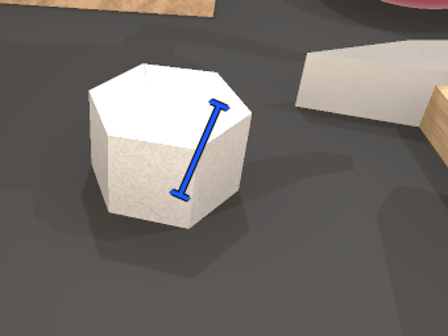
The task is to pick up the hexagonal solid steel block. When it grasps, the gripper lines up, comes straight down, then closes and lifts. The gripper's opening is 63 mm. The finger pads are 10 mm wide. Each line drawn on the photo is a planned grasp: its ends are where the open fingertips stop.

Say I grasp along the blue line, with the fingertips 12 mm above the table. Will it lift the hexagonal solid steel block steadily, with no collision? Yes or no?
No
